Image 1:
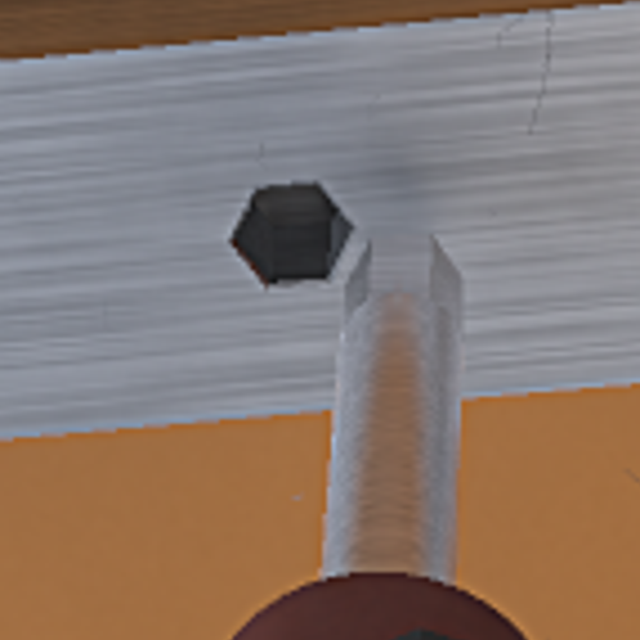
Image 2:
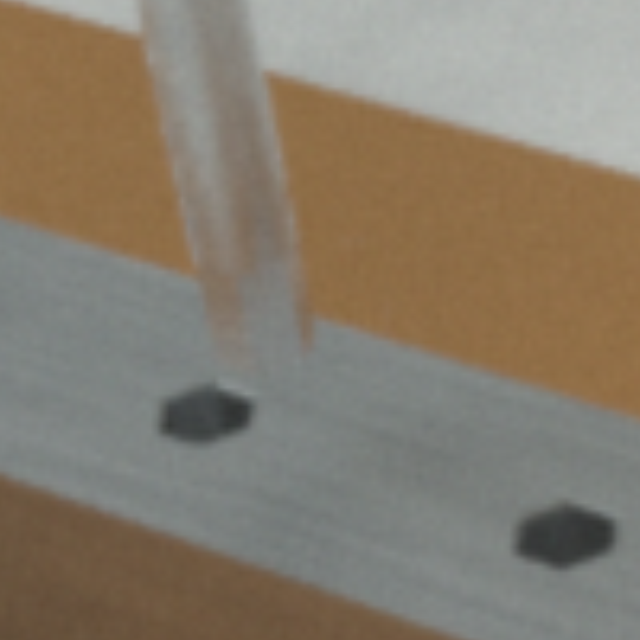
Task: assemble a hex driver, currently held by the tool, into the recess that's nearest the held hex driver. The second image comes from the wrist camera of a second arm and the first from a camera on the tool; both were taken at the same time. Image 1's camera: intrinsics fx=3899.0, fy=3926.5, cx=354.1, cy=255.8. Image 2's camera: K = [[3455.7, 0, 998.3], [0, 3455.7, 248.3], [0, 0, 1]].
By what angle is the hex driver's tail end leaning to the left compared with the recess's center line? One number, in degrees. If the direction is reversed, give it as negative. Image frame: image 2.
2
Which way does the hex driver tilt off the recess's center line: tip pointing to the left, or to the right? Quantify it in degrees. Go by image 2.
right, 2°
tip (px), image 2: (268, 351)
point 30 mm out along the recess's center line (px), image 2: (145, 93)
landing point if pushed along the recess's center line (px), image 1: (405, 225)
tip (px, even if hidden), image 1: (404, 278)
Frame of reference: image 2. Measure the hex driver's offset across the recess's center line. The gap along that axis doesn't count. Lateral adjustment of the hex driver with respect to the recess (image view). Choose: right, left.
Left
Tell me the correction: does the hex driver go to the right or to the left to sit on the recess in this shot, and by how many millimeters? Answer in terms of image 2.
To the left, 6 millimeters
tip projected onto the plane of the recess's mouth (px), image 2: (283, 438)
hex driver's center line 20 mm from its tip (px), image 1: (397, 422)
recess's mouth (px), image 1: (293, 235)
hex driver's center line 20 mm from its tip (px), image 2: (221, 135)
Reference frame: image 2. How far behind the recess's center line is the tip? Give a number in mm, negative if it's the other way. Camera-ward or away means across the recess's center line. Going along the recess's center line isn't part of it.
-5
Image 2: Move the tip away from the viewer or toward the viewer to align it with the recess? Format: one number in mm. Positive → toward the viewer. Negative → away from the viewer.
-5
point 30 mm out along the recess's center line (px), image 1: (279, 439)
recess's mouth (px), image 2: (207, 412)
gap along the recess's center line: 8 mm
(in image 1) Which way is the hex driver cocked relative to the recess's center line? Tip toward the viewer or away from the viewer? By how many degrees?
toward, 1°
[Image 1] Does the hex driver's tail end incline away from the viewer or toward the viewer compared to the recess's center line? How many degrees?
away, 1°
